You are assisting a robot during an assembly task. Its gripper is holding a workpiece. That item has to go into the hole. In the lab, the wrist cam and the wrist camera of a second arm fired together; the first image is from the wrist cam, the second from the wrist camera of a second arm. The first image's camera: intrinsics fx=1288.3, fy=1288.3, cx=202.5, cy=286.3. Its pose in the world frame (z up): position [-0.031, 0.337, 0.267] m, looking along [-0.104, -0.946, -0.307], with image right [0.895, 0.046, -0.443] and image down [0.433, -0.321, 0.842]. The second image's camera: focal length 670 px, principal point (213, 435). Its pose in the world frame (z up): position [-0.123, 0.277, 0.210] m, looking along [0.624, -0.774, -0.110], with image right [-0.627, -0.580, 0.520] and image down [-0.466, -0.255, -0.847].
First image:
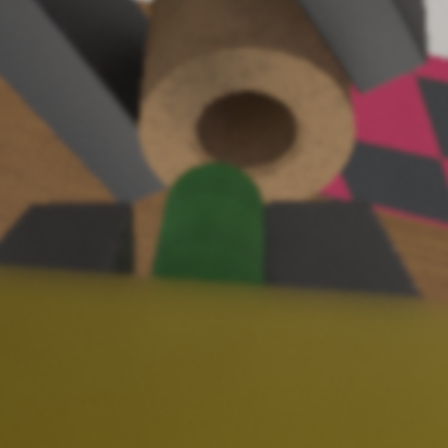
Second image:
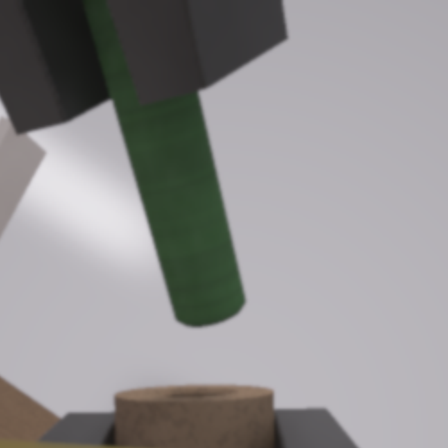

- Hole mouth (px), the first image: (246, 135)
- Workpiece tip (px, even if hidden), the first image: (215, 207)
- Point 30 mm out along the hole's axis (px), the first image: (245, 326)
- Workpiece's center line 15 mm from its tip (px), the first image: (209, 257)
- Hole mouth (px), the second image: (194, 391)
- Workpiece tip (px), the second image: (211, 314)
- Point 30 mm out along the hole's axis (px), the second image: (189, 196)
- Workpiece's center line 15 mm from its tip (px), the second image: (186, 217)
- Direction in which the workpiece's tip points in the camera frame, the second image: [0.24, 0.83, 0.50]
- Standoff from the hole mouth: 1.2 cm
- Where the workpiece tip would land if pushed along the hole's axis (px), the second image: (213, 392)
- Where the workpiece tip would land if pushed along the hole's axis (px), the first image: (217, 136)
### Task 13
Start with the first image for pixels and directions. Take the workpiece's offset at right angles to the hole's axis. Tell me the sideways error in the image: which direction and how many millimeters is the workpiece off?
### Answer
Left, 4 mm
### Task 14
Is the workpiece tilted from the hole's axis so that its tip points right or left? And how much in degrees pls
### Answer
Right, 1°
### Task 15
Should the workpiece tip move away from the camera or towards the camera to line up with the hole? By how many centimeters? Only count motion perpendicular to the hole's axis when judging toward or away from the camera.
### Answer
0.0 cm
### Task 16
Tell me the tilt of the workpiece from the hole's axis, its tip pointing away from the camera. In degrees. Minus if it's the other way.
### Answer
24
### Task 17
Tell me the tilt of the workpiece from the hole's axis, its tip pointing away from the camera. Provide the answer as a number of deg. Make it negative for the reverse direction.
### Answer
24
